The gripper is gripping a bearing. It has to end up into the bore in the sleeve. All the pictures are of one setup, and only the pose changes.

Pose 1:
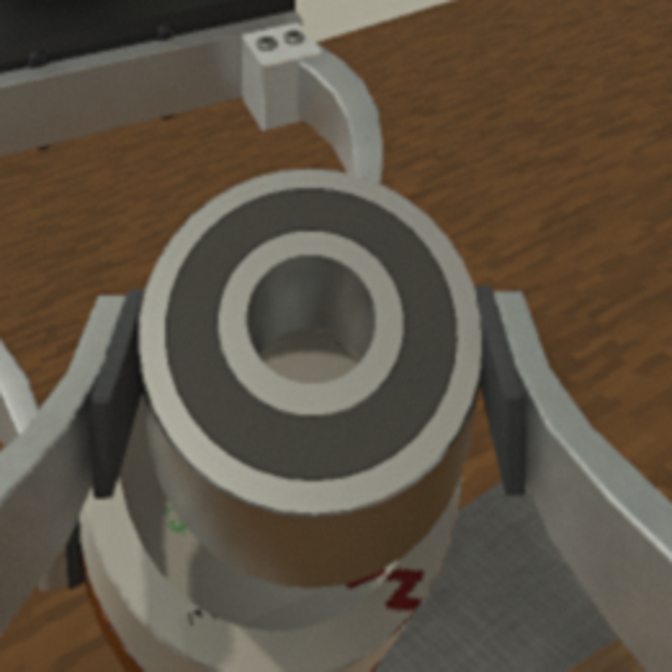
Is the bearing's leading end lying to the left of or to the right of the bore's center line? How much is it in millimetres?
right, 3.0 mm

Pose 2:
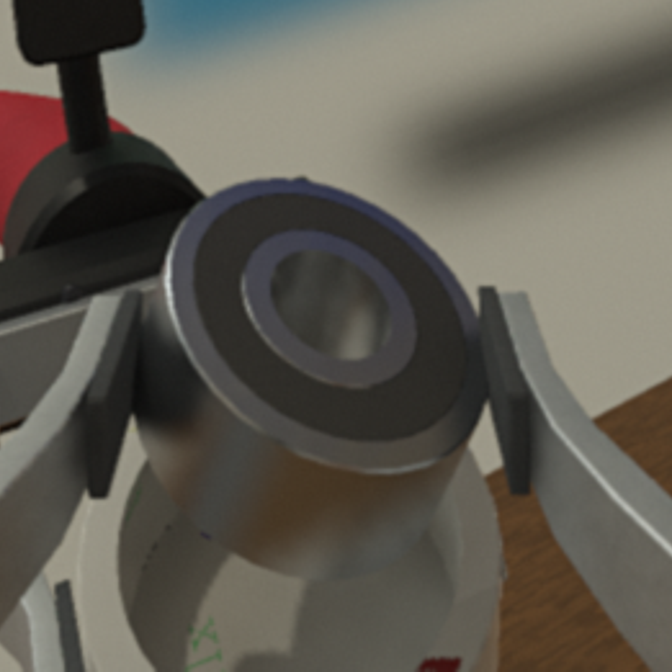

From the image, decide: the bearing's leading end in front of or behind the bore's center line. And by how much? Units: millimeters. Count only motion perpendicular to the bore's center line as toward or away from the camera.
behind, 6.4 mm

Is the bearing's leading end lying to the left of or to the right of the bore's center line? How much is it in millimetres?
right, 0.7 mm

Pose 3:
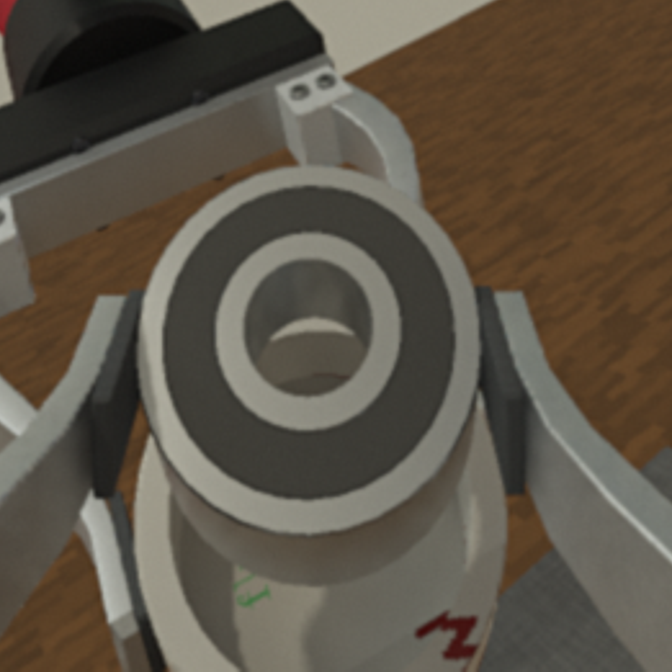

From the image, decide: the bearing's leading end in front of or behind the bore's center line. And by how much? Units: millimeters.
behind, 4.8 mm

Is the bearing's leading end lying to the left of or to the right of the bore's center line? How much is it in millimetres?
left, 0.1 mm

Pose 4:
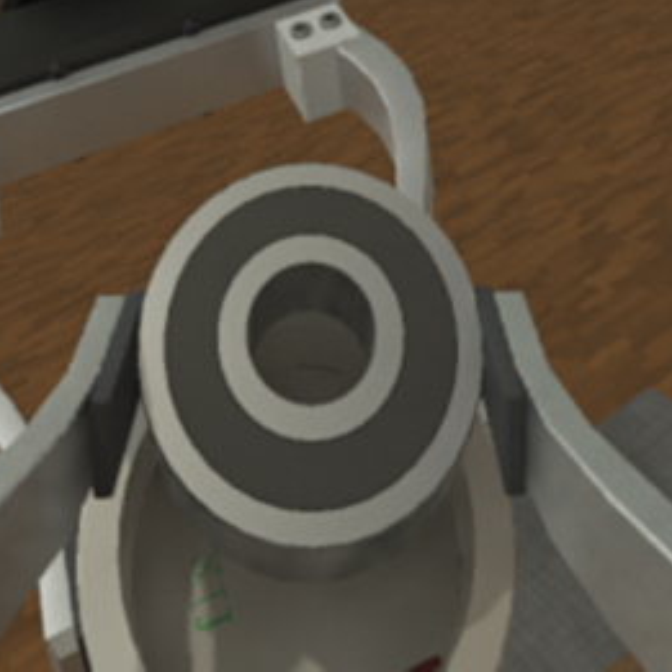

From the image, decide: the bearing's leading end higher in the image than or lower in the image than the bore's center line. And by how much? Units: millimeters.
higher, 16.3 mm

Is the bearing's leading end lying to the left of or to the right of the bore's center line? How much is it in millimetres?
right, 1.6 mm

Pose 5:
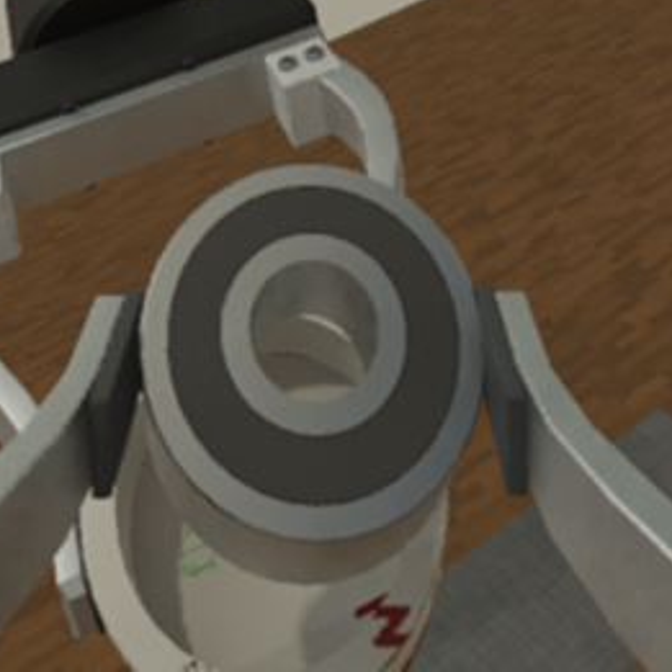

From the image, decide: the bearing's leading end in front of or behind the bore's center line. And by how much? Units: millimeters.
behind, 3.0 mm

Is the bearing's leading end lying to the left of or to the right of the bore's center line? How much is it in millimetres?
right, 7.4 mm

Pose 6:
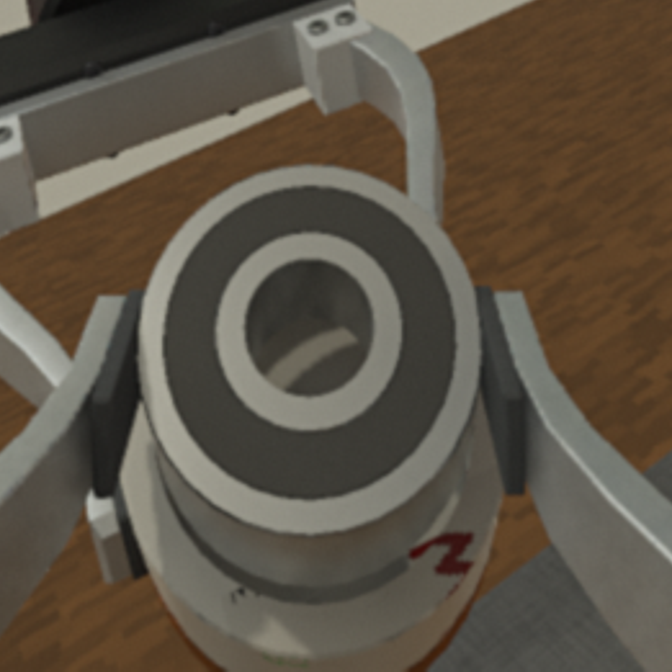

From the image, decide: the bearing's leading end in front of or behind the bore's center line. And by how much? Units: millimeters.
0.0 mm

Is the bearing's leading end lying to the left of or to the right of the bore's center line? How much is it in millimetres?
0.0 mm

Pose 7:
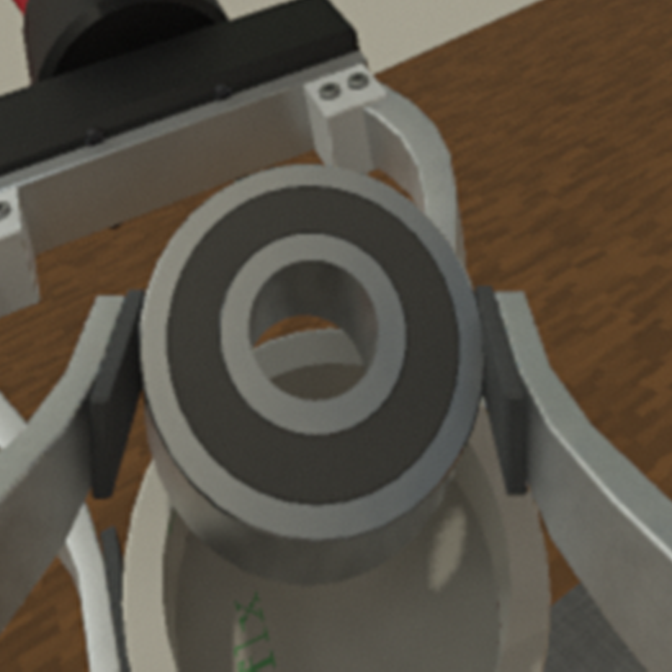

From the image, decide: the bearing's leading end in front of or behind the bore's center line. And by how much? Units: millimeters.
behind, 17.3 mm

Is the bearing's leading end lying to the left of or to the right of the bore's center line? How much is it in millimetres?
left, 2.9 mm

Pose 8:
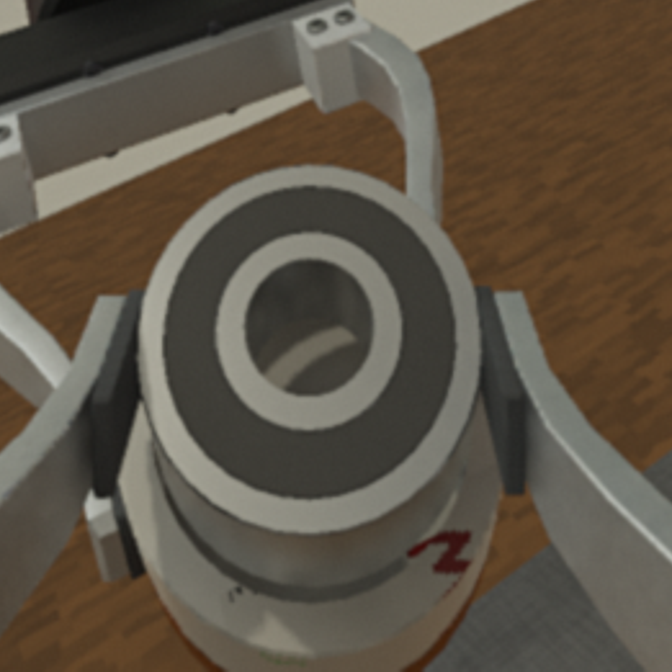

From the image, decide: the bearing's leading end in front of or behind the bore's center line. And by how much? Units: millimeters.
in front, 0.1 mm

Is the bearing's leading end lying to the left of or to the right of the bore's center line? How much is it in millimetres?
right, 0.3 mm
